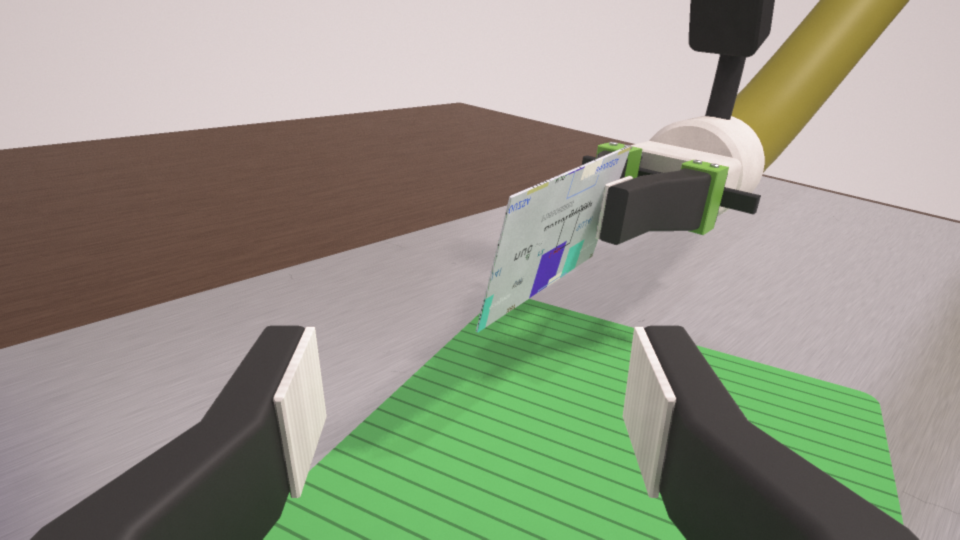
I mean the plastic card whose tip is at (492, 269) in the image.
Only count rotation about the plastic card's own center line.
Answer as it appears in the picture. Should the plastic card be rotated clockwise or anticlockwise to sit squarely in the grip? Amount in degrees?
Anticlockwise, 11°
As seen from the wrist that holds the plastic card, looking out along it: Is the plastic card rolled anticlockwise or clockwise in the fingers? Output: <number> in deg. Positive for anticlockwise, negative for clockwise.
11
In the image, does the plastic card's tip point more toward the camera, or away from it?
Toward
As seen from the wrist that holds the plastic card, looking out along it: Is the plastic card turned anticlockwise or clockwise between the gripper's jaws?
Anticlockwise
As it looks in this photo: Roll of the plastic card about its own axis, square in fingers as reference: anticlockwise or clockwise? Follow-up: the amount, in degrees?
Clockwise, 11°
